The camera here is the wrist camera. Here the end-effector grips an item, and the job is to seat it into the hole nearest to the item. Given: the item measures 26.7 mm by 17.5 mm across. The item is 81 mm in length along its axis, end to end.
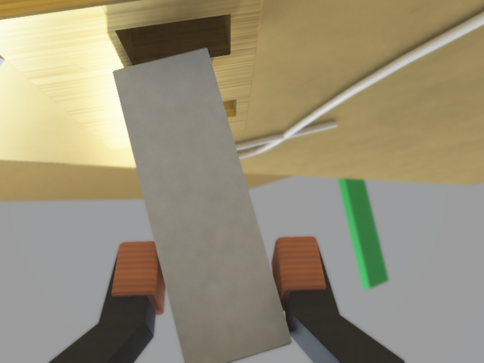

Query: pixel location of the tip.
(164, 70)
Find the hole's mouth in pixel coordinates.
(178, 43)
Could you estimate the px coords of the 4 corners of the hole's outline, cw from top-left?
(114, 30), (230, 13), (230, 54), (134, 68)
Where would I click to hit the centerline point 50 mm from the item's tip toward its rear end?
(208, 235)
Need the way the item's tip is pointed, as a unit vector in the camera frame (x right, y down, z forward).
[-0.27, -0.95, 0.14]
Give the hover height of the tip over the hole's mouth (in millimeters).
2 mm
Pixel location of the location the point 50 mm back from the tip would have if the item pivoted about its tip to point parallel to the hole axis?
(186, 239)
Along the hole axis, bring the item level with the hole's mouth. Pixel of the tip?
(163, 63)
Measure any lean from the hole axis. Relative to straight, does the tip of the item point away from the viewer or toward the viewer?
toward
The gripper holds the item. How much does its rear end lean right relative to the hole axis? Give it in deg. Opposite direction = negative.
+7
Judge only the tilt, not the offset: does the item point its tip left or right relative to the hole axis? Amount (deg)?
left, 7°
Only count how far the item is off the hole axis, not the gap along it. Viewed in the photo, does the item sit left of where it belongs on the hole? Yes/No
Yes
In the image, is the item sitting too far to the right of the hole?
No
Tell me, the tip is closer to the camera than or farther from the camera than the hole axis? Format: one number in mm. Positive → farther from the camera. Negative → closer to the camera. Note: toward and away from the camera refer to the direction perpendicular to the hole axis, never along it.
+10
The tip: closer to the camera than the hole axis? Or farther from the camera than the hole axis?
farther
